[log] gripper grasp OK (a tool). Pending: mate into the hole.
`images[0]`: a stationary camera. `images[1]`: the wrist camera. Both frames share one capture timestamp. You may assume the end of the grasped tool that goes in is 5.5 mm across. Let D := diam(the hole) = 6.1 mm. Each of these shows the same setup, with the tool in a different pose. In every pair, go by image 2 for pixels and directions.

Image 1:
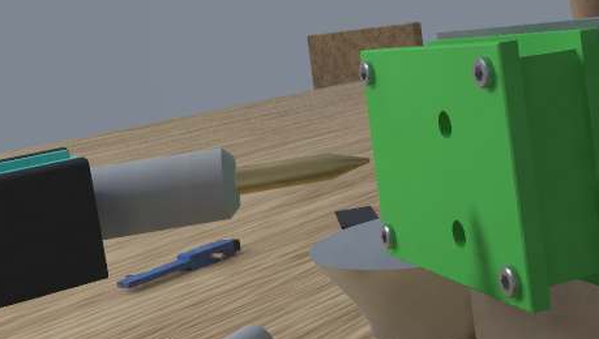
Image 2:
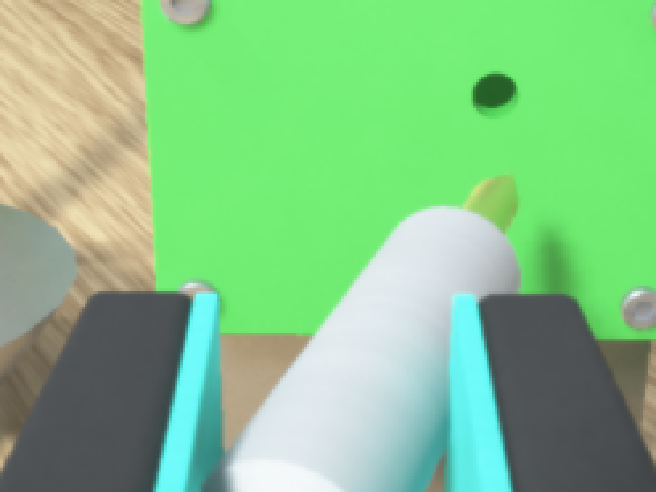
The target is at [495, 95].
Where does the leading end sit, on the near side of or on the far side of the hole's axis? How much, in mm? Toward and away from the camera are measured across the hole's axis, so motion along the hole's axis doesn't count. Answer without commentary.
4.2 mm to the far side
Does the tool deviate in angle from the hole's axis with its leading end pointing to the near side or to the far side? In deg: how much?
5 degrees to the far side
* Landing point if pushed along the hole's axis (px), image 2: [498, 127]

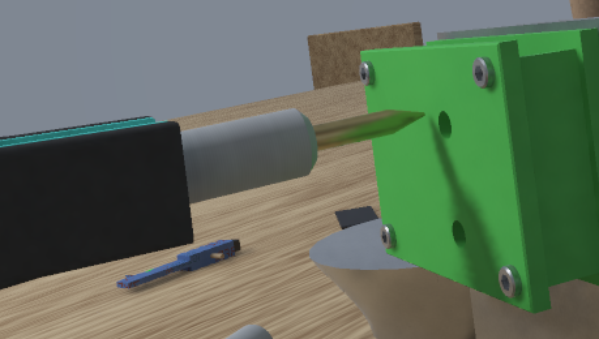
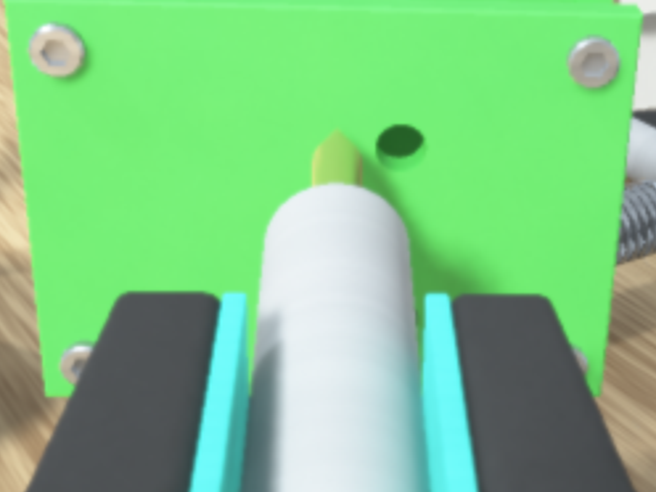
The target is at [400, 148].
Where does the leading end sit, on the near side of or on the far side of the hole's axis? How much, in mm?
2.7 mm to the near side
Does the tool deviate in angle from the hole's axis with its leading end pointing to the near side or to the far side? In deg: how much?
2 degrees to the near side
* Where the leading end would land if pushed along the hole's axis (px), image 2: [337, 128]

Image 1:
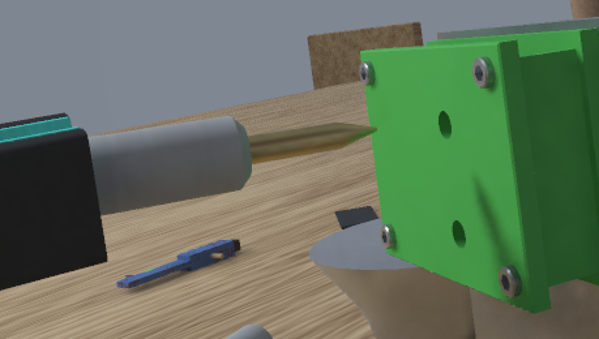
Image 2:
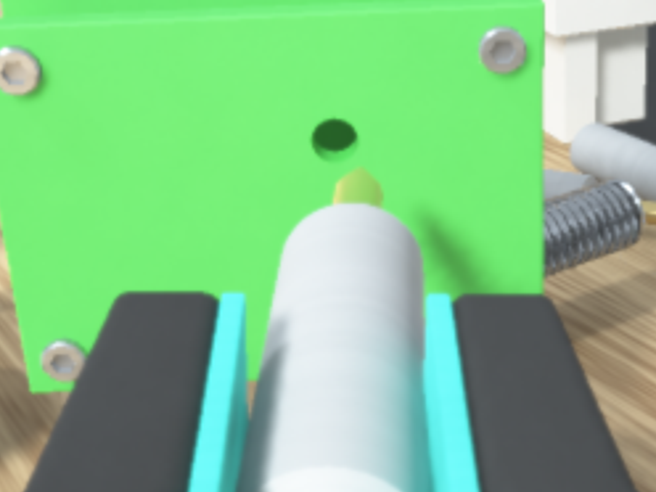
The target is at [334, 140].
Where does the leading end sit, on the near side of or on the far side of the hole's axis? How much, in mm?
2.3 mm to the near side
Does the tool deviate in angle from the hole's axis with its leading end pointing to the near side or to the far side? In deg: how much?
0 degrees
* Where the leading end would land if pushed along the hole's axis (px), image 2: [359, 123]

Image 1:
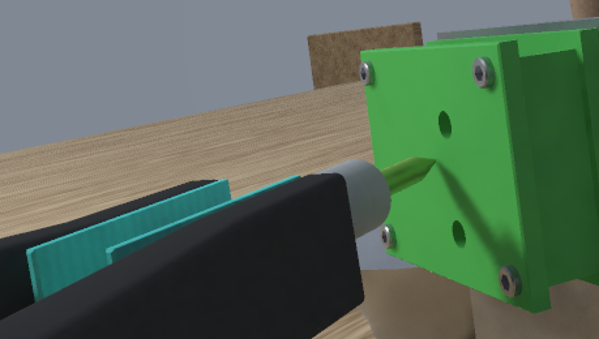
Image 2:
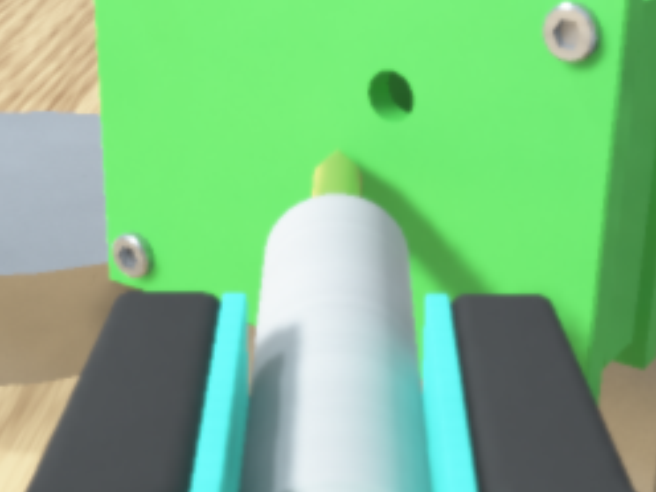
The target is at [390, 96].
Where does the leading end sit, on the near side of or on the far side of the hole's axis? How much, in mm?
10.0 mm to the far side
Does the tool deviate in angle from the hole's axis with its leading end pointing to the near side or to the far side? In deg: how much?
28 degrees to the far side
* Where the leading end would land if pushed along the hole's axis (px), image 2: [339, 151]
